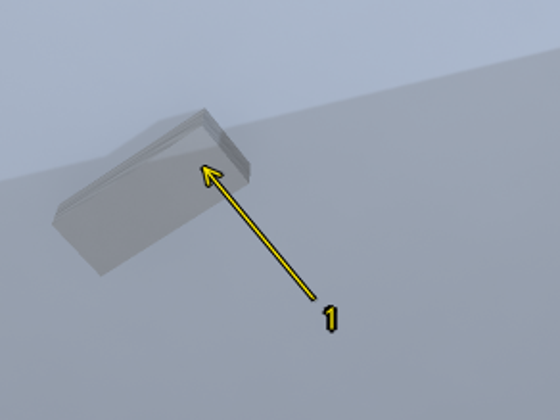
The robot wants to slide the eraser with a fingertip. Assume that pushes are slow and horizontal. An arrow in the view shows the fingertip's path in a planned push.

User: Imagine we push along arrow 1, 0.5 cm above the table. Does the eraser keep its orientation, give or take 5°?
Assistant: No
